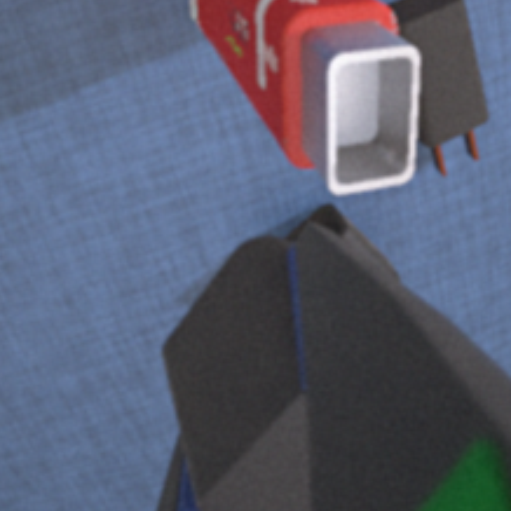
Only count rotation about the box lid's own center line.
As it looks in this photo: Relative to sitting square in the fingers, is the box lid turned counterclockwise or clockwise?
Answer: clockwise
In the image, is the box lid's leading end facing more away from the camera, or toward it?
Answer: away
